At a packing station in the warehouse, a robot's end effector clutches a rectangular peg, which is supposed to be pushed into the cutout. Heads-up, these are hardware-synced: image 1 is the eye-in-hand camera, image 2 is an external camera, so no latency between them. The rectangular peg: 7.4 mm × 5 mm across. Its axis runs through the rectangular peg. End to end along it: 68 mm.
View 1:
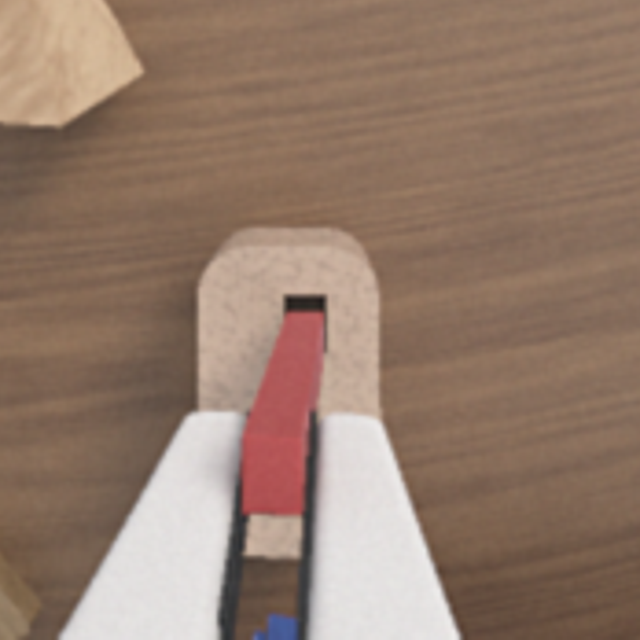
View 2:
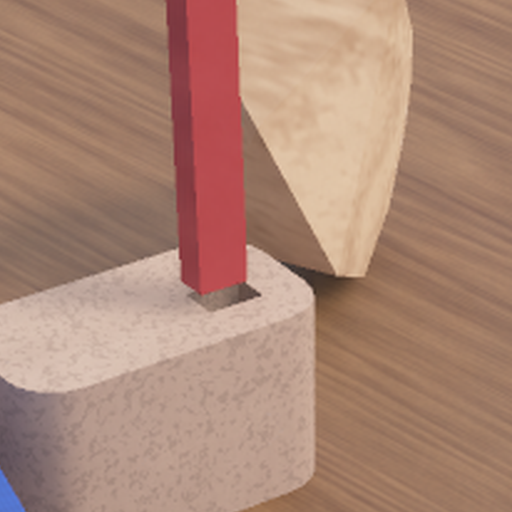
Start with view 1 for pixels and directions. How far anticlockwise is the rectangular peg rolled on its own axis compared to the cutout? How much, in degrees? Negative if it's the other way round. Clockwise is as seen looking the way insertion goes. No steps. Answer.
-0.5
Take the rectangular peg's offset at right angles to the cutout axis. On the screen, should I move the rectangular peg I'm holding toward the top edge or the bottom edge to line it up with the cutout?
top
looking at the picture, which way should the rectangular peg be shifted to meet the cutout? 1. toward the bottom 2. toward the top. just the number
2
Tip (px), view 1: (305, 337)
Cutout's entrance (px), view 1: (305, 324)
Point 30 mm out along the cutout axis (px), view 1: (303, 367)
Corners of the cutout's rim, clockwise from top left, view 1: (282, 294), (327, 294), (327, 353), (283, 353)
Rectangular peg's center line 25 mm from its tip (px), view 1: (296, 375)
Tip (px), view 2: (214, 282)
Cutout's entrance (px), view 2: (224, 294)
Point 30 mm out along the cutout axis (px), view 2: (219, 92)
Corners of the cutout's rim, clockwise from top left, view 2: (185, 294), (238, 277), (263, 295), (210, 312)
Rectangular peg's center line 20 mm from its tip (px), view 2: (208, 146)
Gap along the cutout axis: 2 mm
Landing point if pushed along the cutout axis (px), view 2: (214, 298)
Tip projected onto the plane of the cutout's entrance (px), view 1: (305, 334)
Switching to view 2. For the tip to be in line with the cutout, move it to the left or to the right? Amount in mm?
1 mm right
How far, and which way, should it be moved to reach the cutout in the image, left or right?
1 mm right
